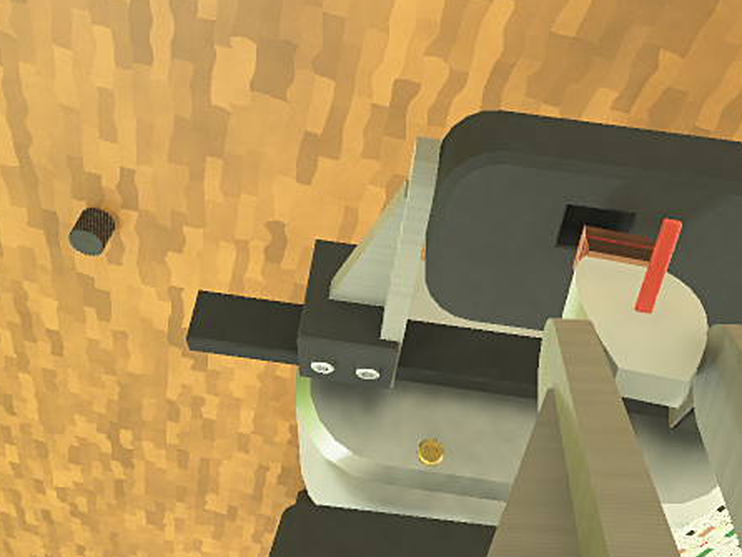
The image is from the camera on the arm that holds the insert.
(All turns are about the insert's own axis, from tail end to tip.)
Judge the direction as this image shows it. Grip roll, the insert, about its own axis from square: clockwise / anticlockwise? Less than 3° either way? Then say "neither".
Clockwise
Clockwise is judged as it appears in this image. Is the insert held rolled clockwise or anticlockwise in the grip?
Clockwise
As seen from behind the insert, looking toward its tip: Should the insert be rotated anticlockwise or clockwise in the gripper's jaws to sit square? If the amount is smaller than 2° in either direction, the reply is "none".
Anticlockwise
